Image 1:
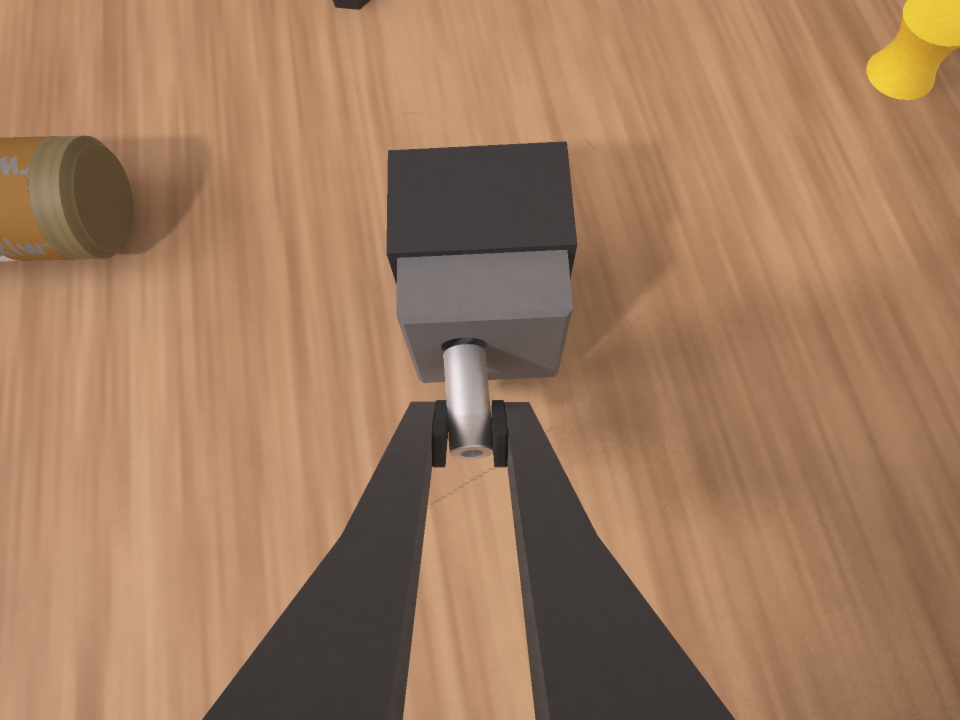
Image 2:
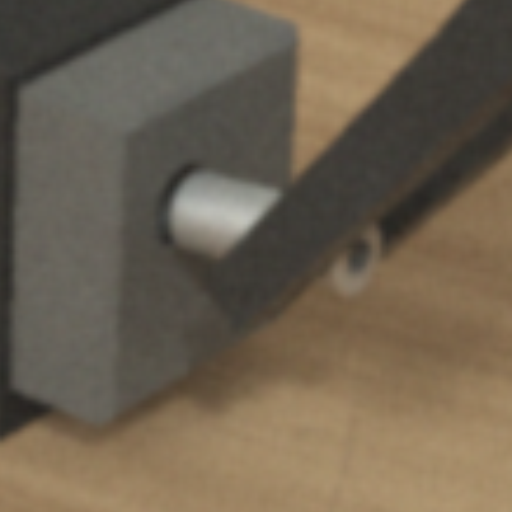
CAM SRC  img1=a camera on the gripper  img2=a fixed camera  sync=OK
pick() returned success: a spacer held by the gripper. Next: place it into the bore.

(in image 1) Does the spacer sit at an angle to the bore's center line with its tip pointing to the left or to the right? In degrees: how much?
Left, 2 degrees
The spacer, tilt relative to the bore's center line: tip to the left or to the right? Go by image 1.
Left
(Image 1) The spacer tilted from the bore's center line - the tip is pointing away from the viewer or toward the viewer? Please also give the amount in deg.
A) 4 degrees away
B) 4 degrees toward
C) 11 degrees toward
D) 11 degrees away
A
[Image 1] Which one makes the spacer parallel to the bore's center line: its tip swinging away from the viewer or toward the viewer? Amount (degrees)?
Toward, 4 degrees
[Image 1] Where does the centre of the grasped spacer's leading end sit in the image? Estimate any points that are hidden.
(464, 353)
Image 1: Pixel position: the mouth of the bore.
(464, 346)
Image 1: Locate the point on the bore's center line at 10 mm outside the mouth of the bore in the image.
(466, 396)
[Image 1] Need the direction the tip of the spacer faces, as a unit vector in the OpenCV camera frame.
[-0.08, -0.90, 0.43]
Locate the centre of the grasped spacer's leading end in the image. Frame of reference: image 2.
(194, 210)
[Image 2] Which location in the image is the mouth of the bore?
(183, 205)
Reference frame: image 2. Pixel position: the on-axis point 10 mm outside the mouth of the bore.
(262, 236)
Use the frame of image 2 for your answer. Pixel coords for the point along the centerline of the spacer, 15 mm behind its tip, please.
(317, 244)
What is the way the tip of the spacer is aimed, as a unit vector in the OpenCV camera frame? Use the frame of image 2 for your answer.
[-0.79, -0.22, 0.57]
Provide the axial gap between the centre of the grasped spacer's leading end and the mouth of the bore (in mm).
1 mm
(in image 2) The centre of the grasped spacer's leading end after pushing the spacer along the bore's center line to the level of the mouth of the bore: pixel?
(183, 205)
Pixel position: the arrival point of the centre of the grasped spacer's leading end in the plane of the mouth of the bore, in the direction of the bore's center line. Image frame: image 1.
(464, 346)
